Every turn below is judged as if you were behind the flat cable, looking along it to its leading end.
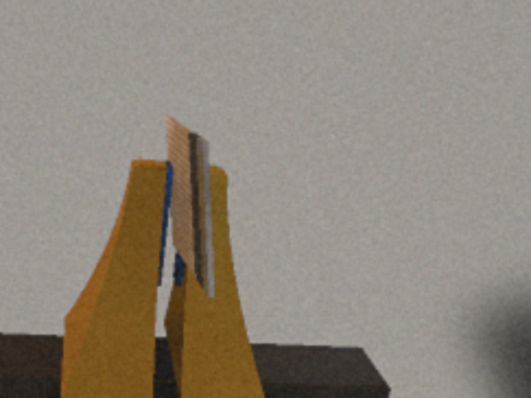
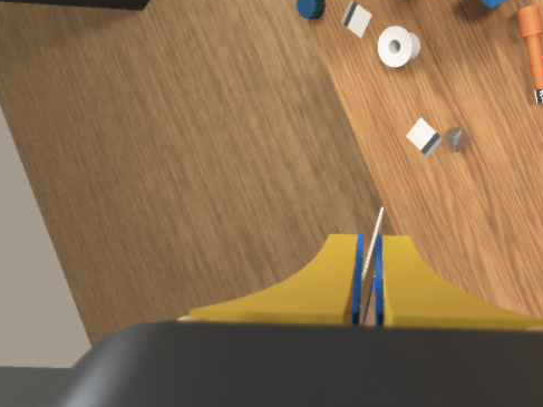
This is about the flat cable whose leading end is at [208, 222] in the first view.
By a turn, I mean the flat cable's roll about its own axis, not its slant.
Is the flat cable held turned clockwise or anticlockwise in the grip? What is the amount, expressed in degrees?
Clockwise, 9 degrees
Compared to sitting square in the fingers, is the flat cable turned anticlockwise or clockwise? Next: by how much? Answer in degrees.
Clockwise, 9 degrees
